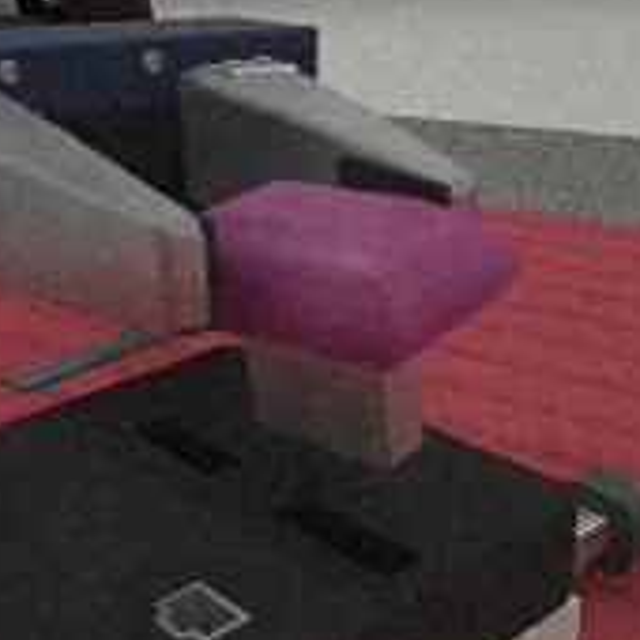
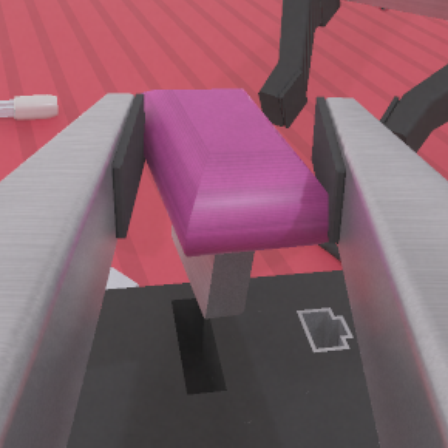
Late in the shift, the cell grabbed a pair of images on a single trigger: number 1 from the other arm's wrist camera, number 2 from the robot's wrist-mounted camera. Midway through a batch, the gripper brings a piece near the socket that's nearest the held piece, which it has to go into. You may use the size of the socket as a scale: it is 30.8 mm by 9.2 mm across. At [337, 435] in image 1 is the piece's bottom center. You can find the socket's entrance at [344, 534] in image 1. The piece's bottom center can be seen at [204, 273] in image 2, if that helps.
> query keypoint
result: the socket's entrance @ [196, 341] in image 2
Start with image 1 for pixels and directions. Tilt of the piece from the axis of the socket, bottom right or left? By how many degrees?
Right, 4 deg
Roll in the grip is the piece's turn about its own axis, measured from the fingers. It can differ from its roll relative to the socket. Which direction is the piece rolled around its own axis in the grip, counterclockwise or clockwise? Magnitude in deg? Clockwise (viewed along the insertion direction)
Counterclockwise, 19 deg
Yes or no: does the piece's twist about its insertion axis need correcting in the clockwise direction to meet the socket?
Yes
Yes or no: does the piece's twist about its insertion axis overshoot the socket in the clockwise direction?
No
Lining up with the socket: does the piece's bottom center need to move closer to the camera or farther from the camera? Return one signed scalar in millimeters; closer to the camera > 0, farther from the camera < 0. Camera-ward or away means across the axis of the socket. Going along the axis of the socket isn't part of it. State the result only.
-0.6
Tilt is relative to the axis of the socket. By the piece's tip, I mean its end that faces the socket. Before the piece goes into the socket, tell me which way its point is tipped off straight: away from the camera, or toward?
Away
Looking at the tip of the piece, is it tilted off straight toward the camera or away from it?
Away
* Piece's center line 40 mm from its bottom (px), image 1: [312, 211]
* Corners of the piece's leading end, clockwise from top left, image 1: [261, 424], [291, 405], [419, 446], [389, 470]
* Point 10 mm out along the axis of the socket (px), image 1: [342, 487]
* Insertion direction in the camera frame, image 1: [0.05, 0.88, 0.47]
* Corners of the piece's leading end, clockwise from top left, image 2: [172, 237], [203, 234], [240, 314], [204, 319]
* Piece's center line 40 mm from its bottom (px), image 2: [226, 121]
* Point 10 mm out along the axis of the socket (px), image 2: [198, 310]
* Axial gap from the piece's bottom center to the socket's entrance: 20.9 mm
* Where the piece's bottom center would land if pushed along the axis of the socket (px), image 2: [200, 341]
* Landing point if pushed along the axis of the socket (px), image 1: [341, 536]
